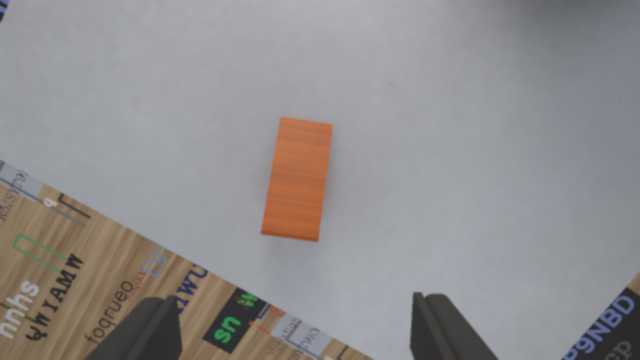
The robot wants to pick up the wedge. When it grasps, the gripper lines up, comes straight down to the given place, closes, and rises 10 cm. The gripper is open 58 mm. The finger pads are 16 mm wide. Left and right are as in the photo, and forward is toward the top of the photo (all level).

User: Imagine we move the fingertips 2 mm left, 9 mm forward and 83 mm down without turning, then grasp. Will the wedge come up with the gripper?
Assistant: Yes.

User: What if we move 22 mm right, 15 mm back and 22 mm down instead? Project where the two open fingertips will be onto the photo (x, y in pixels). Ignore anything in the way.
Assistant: [278, 321] and [460, 318]

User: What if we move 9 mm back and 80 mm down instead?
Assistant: [241, 234] and [367, 233]

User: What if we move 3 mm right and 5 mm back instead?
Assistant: [193, 341] and [420, 338]
